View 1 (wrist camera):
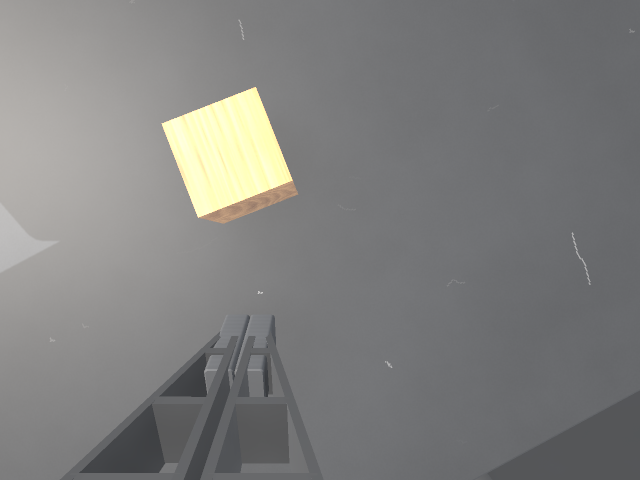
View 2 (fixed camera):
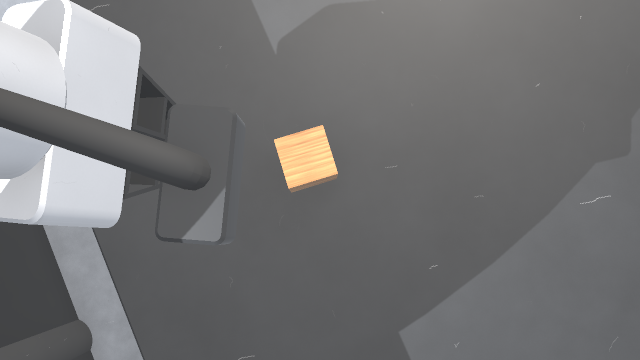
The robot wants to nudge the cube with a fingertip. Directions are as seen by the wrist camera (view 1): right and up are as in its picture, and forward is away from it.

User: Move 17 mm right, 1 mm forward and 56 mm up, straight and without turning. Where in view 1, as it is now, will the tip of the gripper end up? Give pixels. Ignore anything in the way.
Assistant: (293, 196)

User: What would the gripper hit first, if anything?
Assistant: The cube

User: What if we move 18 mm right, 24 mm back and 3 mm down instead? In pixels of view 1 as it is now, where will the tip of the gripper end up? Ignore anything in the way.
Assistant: (291, 356)
